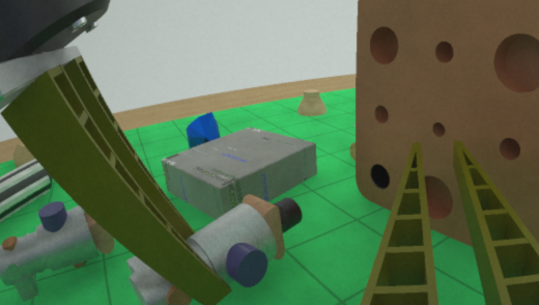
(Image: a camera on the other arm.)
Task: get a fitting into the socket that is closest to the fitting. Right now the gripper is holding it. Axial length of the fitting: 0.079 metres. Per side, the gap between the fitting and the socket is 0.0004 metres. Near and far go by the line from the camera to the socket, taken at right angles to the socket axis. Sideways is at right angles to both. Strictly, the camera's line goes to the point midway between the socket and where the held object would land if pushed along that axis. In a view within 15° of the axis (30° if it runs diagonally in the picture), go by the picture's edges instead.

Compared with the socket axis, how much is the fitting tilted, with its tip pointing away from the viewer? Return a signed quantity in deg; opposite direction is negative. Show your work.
If it were straight, the fitting would be seen about 63° from end-on
It's seen about 55° from end-on
Its tail end leans 63 - 55 = 8° toward the viewer, so its tip points away from the viewer
=> 8
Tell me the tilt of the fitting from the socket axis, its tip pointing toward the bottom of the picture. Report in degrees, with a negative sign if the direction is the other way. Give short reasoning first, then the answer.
Tip at [292, 210]
50 mm back along its center line: [203, 263]
If it were straight, that would be at [193, 251]
The difference has a component of 14.3 px toward the bottom of the picture
At about 2.63 px/mm, that's 14.3 / 2.63 = 5.4 mm
Its tail end leans asin(5.4 / 50) = 6° that way, so its tip points toward the top of the picture
=> -6
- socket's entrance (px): [379, 176]
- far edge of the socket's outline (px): [372, 179]
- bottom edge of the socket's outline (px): [384, 187]
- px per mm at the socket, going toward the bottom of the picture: 1.8
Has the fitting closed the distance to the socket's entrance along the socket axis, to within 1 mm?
no
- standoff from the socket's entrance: 59.6 mm
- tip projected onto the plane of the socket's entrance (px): [379, 172]
